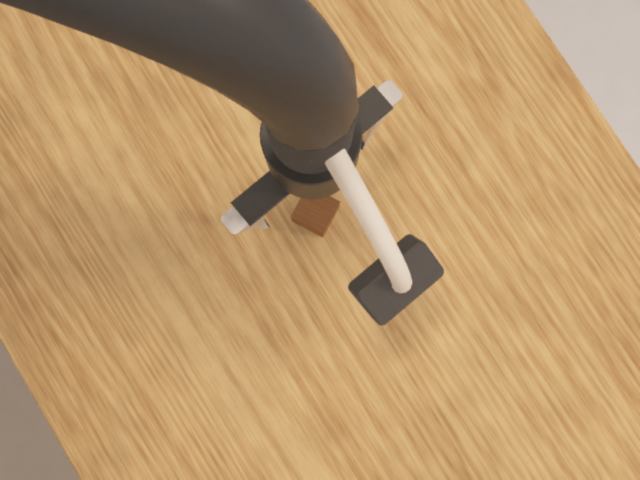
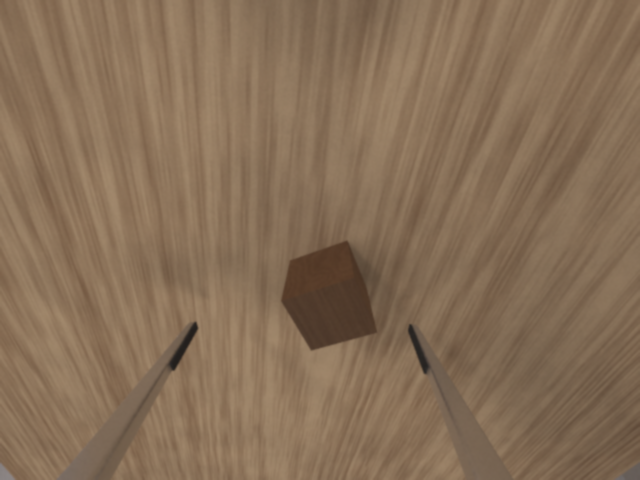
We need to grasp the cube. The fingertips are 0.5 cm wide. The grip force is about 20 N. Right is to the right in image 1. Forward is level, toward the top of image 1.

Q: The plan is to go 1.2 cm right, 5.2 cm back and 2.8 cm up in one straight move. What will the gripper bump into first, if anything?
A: Nothing
